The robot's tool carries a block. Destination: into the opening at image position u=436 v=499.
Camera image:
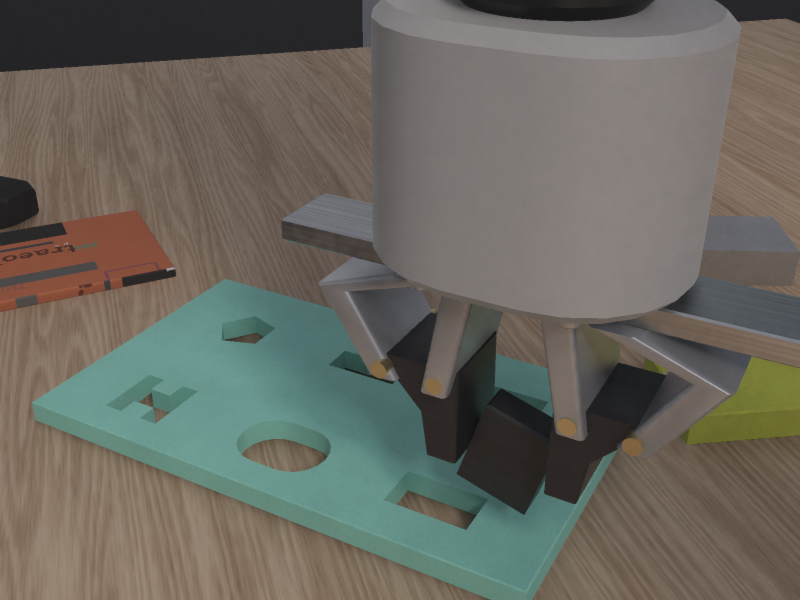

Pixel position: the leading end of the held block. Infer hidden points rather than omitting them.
(496,485)

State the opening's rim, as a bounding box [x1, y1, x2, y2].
[383, 471, 488, 530]

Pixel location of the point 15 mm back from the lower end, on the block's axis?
(514,446)

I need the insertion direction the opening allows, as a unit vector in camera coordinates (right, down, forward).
[-0.01, 0.88, 0.48]

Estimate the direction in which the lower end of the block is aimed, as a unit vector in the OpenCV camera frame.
[-0.26, 0.77, 0.58]

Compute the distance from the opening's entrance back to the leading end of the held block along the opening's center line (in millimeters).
12.5

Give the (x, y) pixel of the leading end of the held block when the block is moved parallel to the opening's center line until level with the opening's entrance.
(493,522)

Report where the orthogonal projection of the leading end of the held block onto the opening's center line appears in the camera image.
(437,463)

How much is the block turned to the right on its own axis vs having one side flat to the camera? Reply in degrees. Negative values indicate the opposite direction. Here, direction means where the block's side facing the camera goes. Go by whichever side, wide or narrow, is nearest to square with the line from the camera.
-7

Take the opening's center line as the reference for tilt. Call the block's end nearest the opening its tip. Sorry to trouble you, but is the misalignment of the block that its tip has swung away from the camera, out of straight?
Yes

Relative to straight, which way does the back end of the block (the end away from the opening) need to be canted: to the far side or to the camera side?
Far side

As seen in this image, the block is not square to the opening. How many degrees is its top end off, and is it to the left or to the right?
15 degrees, to the right

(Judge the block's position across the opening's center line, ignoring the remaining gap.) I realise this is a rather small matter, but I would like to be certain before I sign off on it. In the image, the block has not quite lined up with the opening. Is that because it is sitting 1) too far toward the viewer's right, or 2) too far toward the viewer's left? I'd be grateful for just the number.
1

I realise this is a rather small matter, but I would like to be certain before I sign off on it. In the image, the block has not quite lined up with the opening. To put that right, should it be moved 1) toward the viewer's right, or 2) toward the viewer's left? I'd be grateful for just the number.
2

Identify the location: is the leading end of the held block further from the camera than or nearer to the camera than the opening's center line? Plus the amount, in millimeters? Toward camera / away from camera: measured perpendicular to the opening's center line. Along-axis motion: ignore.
7.9 mm nearer

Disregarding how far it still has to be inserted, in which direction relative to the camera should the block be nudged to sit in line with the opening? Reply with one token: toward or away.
away
